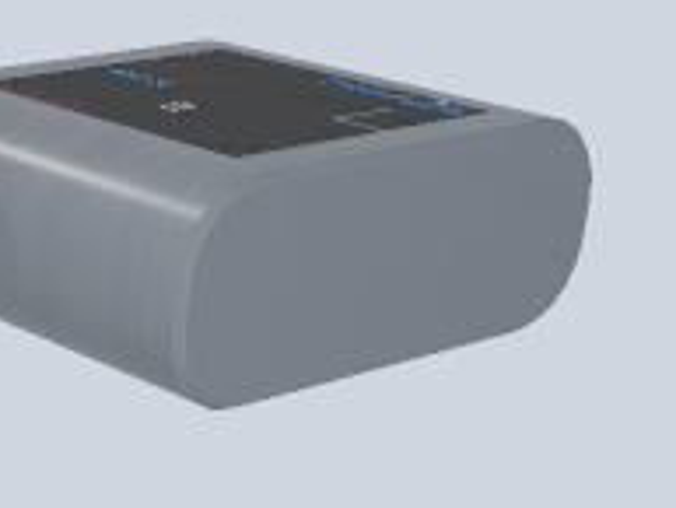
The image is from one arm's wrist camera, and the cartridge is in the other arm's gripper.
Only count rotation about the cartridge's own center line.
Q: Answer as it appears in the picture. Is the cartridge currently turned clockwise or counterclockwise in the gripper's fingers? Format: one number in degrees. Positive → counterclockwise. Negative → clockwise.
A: 13
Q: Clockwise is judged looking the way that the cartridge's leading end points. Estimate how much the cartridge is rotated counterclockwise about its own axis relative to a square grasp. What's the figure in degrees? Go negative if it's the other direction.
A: -13
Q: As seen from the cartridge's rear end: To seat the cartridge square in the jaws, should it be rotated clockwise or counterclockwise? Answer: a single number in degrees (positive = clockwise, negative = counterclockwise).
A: -13
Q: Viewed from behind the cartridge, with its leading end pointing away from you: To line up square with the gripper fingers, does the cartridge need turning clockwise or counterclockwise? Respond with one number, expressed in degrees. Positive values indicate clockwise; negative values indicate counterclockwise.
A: -13
